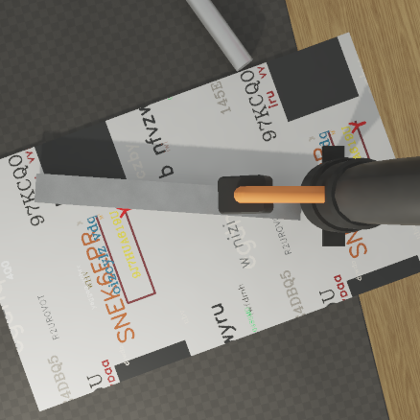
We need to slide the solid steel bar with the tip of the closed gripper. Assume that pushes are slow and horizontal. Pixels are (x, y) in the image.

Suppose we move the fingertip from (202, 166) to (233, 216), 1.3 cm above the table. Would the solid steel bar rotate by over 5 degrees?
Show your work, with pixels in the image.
In the image, it goes mostly down.
The center of mass is at (168, 197).
The push's line passes right of the center of mass.
Pushing down, right of the center of mass, turns it clockwise.
Answer: Yes
